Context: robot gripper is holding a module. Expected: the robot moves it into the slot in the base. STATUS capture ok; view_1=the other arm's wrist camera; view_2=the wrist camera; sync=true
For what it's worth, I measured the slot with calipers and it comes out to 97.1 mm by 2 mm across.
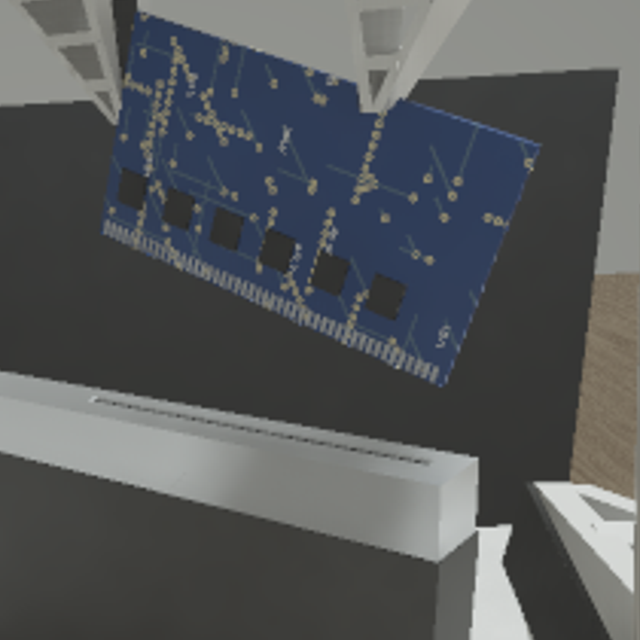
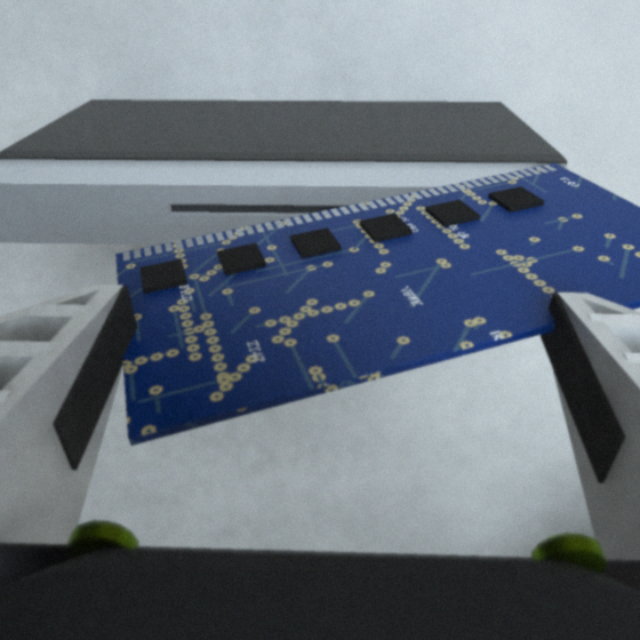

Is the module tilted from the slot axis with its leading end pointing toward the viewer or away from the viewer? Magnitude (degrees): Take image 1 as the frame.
away, 10°
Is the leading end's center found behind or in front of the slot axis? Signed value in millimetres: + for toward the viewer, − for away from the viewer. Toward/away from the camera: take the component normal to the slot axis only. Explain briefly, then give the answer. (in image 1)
Image 1: leading end at [258, 303], slot at [240, 426]
Image 2: leading end at [352, 207], slot at [358, 210]
Let g be the gap along the axis, d the offset away from image 1's camera, and s the offset to the right in image 1
s ≈ 5.5 mm
In image 1 it looks 28.7 mm out along the axis: 0.94 g + 0.34 d = 28.7
In image 2 it looks -0.7 mm out along the axis: 0.42 g - 0.78 d - 0.46 s = -0.7
Solving: g = 26.3 mm, d = 11.8 mm
=> -11.8
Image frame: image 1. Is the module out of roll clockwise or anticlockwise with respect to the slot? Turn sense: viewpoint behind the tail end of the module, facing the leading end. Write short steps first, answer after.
Across its leading end, its midline runs from [108, 235] to [433, 382]
Matched to the slot, that would run from [117, 233] to [426, 387]
So it's rolled about 4° anticlockwise
=> anticlockwise
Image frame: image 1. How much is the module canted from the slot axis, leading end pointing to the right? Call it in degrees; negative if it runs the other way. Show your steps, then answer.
Leading end at [258, 303]
50 mm back along its center line: [317, 84]
If it were straight, that would be at [249, 75]
The difference has a component of 65.9 px to the right
At about 4.77 px/mm, that's 65.9 / 4.77 = 13.8 mm
Its tail end leans asin(13.8 / 50) = 16° that way, so its leading end points to the left
=> -16
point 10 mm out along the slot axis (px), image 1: [238, 386]
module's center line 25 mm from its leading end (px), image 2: [400, 260]
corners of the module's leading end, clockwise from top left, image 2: [128, 250], [544, 164], [543, 171], [130, 257]
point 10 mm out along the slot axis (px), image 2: [359, 228]
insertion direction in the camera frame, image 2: [0.02, -0.59, 0.81]
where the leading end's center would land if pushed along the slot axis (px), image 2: [350, 162]
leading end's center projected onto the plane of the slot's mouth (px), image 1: [263, 408]
